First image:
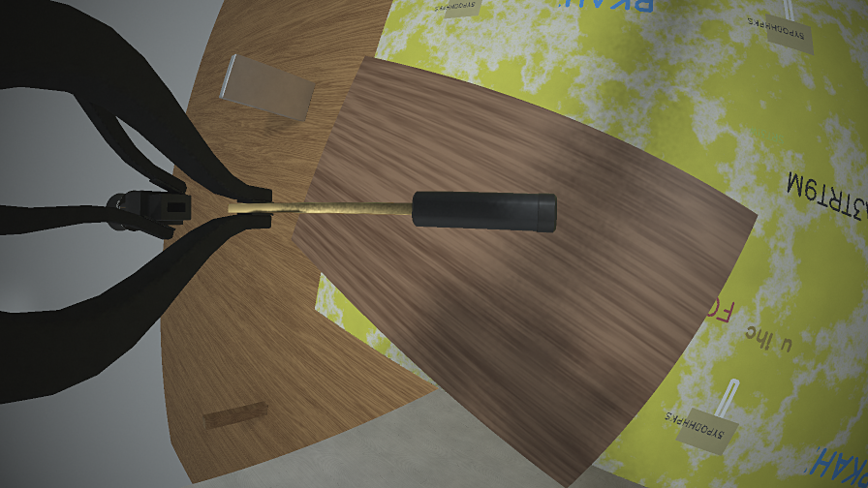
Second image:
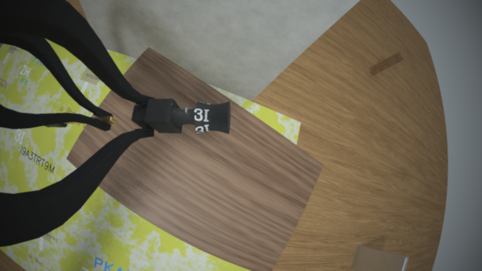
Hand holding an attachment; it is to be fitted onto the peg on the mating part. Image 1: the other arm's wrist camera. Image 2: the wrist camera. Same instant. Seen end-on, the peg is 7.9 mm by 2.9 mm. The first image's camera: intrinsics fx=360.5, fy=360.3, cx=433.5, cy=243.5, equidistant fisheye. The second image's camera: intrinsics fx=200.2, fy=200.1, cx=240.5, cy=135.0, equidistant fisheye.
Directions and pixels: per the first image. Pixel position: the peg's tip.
(234, 208)
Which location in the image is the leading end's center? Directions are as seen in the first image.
(176, 207)
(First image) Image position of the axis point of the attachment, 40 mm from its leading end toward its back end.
(132, 210)
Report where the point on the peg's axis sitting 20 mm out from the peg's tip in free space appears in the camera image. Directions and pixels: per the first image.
(199, 209)
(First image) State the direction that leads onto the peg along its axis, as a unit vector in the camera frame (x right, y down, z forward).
[0.97, 0.05, -0.24]
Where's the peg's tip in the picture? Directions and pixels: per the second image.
(114, 120)
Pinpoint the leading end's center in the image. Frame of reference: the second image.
(138, 117)
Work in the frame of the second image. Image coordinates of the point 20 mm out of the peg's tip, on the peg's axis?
(137, 120)
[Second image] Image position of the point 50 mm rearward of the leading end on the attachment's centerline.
(219, 117)
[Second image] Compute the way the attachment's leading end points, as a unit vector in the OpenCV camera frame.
[-1.00, -0.03, 0.02]
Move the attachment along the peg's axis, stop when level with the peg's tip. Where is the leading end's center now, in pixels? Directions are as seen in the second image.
(107, 117)
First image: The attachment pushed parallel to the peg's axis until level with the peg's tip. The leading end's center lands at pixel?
(219, 206)
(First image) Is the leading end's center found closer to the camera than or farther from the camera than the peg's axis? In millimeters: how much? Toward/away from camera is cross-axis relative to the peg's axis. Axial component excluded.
closer, 7 mm
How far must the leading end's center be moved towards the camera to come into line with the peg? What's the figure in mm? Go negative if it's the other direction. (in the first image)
-7
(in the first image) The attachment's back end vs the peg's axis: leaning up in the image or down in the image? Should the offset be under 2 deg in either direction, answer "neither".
neither
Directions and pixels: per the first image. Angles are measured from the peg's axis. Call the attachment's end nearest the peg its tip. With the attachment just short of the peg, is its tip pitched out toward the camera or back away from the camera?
Out toward the camera
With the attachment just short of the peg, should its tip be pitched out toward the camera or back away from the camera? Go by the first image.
Back away from the camera
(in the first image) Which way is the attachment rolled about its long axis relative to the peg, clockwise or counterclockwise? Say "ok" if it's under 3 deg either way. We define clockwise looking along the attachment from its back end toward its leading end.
ok
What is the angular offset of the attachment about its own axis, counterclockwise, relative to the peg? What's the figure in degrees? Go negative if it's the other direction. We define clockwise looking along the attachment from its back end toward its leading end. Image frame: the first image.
0.1
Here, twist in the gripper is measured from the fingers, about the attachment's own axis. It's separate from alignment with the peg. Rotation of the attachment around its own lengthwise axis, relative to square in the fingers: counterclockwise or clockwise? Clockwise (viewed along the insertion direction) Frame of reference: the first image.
clockwise
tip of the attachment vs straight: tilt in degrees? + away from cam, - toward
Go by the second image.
-3.0°
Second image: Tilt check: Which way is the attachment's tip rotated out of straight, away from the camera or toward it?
The tip is rotated 3.0° toward the camera.
